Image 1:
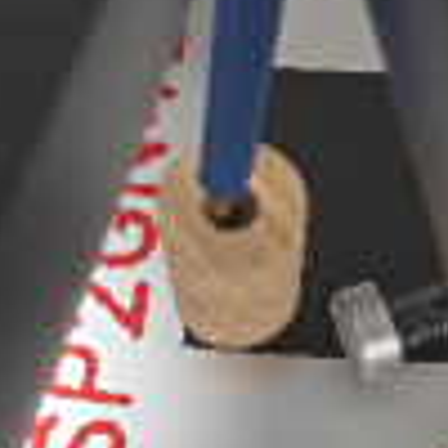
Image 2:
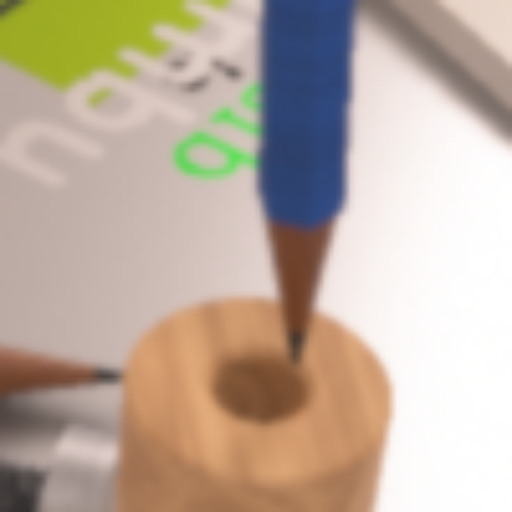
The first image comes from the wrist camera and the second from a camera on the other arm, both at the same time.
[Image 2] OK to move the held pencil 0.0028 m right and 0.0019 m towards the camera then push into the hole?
Not yet. That move goes the wrong way. Tilt the held pencil's tail end 4° right, pivoting on its leading end. Move the held pencil 0.0028 m left and 0.0019 m towards the camera. Then guide it straight in.
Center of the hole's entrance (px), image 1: [230, 204]
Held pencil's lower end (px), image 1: [218, 219]
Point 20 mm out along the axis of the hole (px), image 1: [228, 160]
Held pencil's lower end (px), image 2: [295, 363]
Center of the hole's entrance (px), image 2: [259, 383]
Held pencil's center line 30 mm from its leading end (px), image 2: [305, 76]
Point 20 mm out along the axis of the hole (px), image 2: [282, 204]
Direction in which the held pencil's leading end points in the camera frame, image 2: [0.01, 0.76, 0.65]
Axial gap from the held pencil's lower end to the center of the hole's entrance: 0.0012 m
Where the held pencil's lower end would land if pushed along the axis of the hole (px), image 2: [294, 373]
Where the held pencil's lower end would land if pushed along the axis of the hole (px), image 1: [218, 221]
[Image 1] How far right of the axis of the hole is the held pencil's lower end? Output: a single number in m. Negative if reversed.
-0.0020
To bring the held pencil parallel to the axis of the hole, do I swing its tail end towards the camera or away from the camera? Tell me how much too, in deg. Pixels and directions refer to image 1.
Towards, 1°
